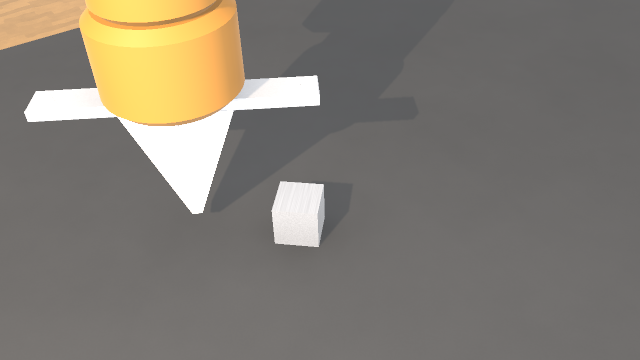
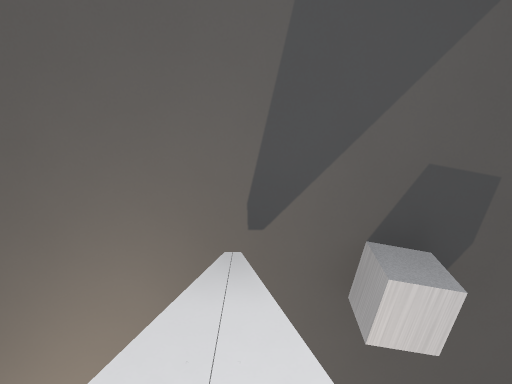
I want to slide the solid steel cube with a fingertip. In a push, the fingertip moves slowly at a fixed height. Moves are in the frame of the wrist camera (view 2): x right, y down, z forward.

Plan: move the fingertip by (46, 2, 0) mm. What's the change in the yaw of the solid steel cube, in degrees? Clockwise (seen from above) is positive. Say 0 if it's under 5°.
15

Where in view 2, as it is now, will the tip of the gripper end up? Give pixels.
(379, 270)

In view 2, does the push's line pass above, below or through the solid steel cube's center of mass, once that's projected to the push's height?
Above it
